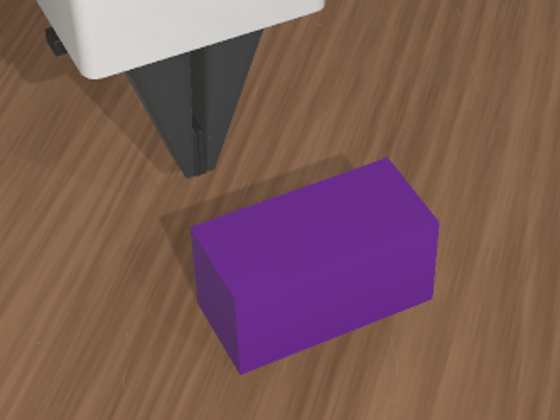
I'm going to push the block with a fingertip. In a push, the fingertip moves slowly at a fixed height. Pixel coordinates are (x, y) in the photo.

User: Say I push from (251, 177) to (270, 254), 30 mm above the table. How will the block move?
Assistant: It slides, and turns counterclockwise by about 30° (seen from above).
